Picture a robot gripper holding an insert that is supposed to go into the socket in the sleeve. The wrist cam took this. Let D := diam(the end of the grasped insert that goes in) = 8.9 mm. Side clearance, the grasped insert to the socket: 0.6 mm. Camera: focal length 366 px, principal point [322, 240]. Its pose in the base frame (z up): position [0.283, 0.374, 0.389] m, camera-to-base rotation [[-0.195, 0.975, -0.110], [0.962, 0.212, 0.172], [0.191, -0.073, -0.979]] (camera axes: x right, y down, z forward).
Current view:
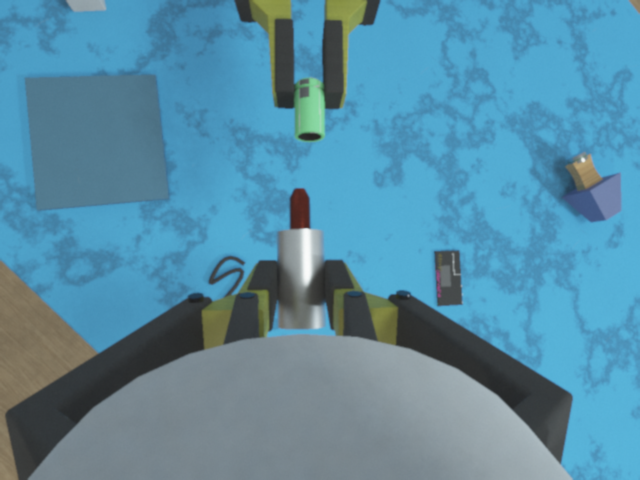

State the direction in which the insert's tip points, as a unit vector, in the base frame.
[-0.98, -0.22, -0.02]
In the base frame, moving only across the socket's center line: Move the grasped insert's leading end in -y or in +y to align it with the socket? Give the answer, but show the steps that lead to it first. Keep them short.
Move right ≈ 4.6 mm, along [-0.21, 0.97, 0.15]
Move away from the camera ≈ 1.0 mm, along [-0.01, 0.15, -0.99]
y: 4.6 × 0.97 + 1.0 × 0.15 = 4.6 mm
Answer: +y
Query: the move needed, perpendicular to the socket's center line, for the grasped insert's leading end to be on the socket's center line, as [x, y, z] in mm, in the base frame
[-1.0, 4.6, -0.3]
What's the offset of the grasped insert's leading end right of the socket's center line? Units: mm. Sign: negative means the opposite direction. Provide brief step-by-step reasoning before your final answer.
Tip at [299, 189], socket at [309, 136]
Gap along the axis ≈ 23.3 mm
Pushed straight in, it lands at [299, 135]
Its miss has a component of 10.7 px left
Scale that way ≈ 2.31 px/mm
Offset = 10.7 / 2.31 = 4.6 mm
Answer: -4.6
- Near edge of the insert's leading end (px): [299, 187]
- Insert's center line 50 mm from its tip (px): [301, 307]
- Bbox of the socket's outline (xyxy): [298, 132, 321, 141]
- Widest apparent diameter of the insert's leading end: 11 px
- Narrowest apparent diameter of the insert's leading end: 3 px
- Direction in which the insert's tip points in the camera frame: [-0.02, -1.00, 0.09]
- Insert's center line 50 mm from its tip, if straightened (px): [300, 307]
